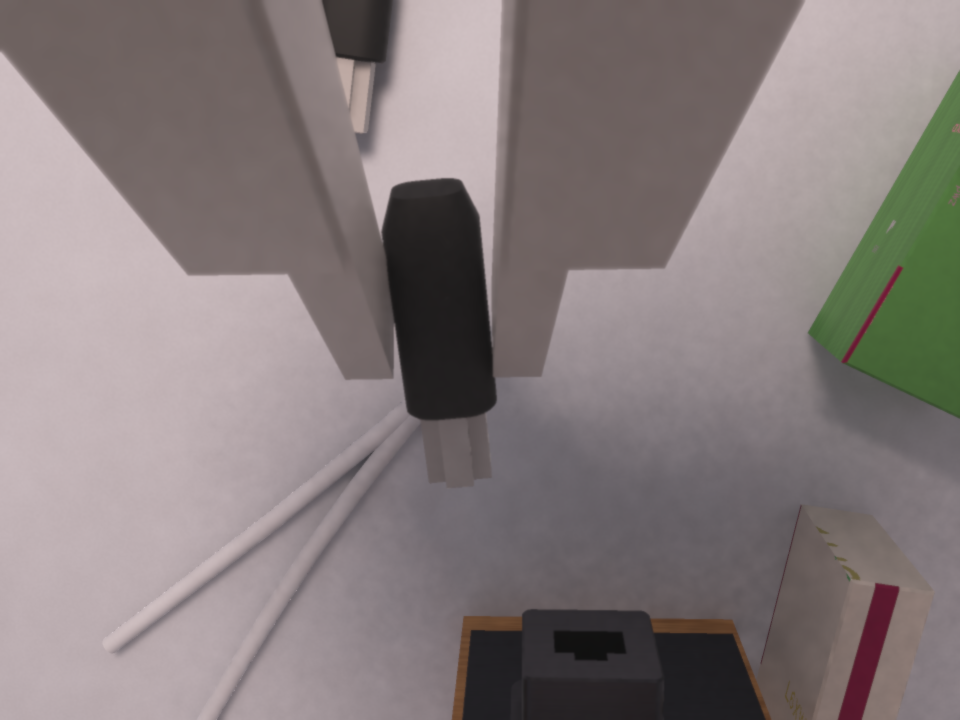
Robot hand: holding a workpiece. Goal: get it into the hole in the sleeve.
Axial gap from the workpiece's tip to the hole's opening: 23.5 mm
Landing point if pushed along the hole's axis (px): (462, 585)
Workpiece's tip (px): (460, 471)
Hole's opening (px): (589, 641)
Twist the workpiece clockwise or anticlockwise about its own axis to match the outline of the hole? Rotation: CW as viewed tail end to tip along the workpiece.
Clockwise
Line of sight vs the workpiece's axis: 57.4 degrees
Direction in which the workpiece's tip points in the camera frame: [0.09, 0.89, 0.44]
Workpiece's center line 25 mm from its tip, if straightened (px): (458, 341)
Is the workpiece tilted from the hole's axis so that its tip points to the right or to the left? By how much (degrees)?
4.2 degrees right
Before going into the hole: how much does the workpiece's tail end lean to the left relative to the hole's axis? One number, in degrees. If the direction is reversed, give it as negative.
4.2
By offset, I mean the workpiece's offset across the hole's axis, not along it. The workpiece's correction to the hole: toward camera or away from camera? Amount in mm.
Toward camera, 19.5 mm.
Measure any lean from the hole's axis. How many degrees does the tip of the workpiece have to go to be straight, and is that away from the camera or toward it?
11.2°, toward the camera
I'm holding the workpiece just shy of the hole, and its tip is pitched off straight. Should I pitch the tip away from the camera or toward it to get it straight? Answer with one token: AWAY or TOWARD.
TOWARD
